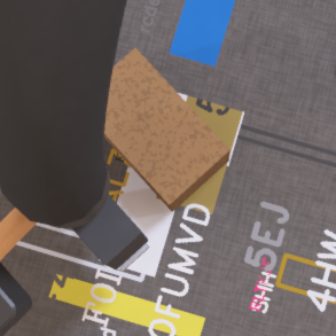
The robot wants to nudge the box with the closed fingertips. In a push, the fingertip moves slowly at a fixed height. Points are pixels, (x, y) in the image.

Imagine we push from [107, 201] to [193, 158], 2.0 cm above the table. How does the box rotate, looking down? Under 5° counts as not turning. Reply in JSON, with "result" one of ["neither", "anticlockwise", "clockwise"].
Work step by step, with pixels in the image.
In the image, it goes mostly right.
The center of mass is at [154, 131].
The push's line passes below the center of mass.
Pushing right, below the center of mass, turns it counterclockwise.
Answer: {"result": "anticlockwise"}
